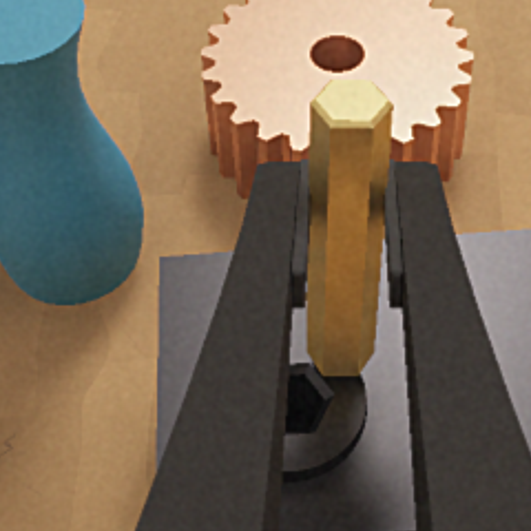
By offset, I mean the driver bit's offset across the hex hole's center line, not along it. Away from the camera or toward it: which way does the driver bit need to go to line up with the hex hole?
toward
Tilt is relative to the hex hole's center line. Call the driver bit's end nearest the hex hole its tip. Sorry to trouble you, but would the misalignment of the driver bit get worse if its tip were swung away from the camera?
No
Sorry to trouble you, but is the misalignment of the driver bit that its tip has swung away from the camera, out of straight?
No
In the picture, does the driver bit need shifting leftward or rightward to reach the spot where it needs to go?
It needs shifting leftward.
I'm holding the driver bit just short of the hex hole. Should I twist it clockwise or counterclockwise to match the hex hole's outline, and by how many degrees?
Counterclockwise, 6 degrees.
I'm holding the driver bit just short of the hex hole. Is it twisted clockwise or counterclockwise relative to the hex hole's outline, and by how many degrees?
Clockwise, 6 degrees.
